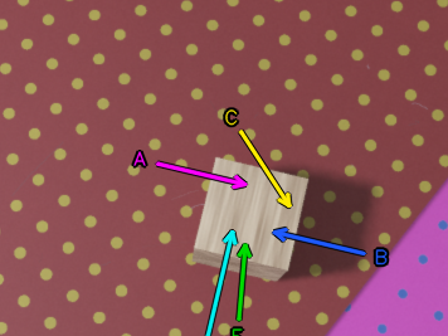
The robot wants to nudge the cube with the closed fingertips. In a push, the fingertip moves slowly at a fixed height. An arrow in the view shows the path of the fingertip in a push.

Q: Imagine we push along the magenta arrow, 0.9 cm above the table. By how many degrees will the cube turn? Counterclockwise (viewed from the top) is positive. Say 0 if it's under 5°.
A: -37

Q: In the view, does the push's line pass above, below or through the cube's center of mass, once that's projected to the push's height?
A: Above it

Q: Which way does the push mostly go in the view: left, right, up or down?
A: right

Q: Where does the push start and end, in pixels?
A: From (157, 163) to (244, 184)
